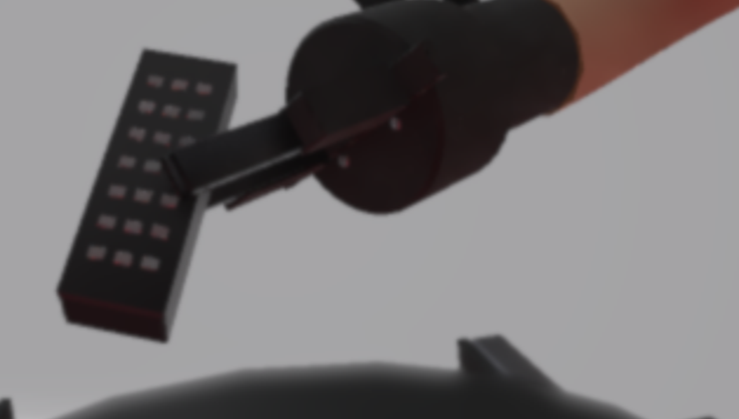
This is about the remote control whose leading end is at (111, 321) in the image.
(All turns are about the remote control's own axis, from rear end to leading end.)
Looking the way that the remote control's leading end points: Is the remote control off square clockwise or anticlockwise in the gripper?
clockwise
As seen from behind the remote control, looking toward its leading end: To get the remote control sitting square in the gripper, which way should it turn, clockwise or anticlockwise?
anticlockwise
